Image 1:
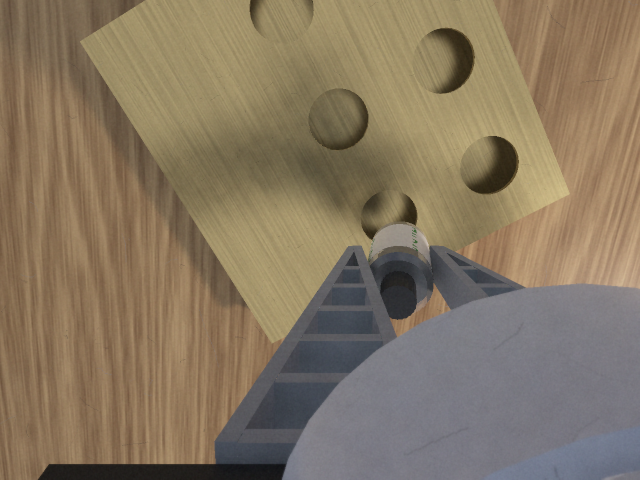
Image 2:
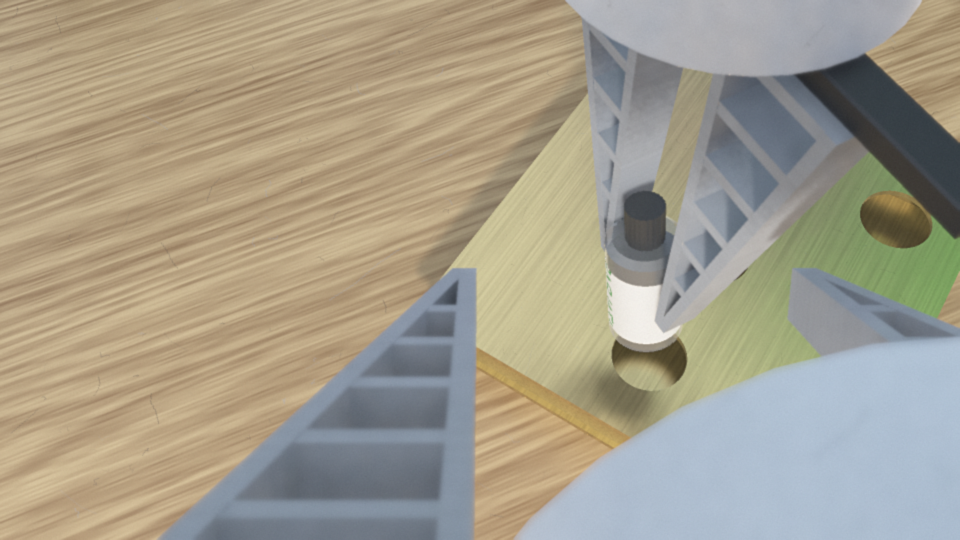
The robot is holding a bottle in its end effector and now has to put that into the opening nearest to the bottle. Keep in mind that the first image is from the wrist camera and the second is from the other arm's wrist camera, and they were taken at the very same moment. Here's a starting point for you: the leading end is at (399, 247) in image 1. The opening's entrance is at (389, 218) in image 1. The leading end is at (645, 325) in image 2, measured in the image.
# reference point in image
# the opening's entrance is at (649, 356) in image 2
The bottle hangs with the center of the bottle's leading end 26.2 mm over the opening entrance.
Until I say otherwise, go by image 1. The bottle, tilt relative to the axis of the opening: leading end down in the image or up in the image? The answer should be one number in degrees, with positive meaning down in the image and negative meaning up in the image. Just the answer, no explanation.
-1

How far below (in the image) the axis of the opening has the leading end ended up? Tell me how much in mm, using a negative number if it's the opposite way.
5

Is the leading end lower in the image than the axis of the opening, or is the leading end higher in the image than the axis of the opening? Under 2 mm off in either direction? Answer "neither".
lower
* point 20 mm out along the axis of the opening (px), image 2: (656, 327)
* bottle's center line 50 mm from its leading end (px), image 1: (397, 298)

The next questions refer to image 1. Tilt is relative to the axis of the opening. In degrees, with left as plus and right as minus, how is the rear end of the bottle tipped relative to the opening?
+11°

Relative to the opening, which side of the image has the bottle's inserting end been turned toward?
Right
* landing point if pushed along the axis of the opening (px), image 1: (388, 229)
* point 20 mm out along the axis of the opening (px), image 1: (397, 230)
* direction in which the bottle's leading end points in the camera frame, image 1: [0.17, -0.31, 0.94]
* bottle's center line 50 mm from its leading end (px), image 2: (645, 212)
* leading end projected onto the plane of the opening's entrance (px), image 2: (636, 363)

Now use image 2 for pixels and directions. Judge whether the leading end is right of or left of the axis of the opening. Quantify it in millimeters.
left, 3 mm
